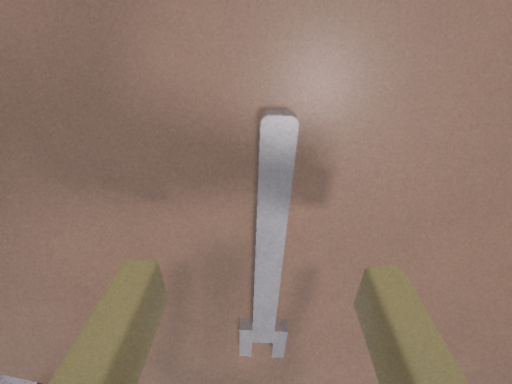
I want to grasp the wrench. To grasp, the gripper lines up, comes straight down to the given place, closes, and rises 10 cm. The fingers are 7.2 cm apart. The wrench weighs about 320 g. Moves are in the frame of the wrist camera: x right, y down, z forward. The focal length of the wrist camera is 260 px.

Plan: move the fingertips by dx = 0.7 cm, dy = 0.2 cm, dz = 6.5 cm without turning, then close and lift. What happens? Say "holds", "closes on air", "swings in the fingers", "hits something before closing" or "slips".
holds

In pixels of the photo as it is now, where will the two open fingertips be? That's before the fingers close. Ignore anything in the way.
(212, 248) and (328, 251)

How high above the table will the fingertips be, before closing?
0.6 cm
